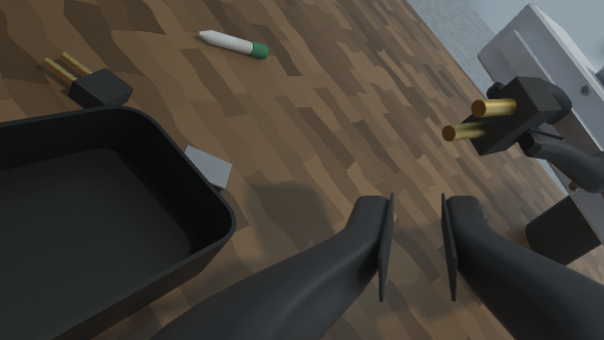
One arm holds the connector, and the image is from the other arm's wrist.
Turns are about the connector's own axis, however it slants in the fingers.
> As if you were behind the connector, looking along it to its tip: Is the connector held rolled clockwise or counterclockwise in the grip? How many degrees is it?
5° counterclockwise
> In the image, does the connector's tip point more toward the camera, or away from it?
toward
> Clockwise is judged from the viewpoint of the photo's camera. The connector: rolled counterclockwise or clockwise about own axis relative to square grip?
clockwise
